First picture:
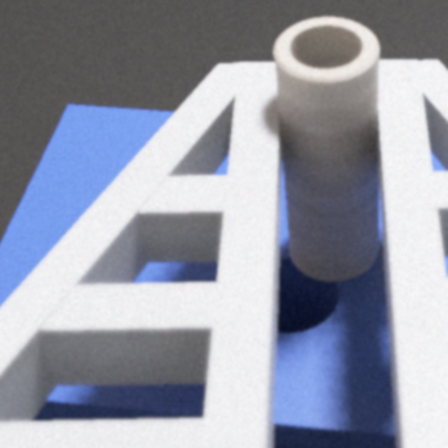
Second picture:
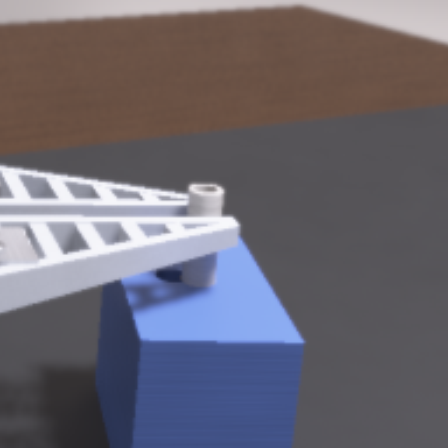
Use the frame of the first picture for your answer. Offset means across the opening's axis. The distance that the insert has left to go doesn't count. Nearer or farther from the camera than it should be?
farther
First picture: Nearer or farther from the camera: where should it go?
nearer
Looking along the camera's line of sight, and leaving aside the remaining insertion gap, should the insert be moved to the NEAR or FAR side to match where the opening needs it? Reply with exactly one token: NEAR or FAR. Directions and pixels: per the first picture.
NEAR
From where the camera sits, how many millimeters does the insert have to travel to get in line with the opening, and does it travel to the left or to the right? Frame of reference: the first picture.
3.6 mm, to the left
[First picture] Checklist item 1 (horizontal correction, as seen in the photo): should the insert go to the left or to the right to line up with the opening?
Left
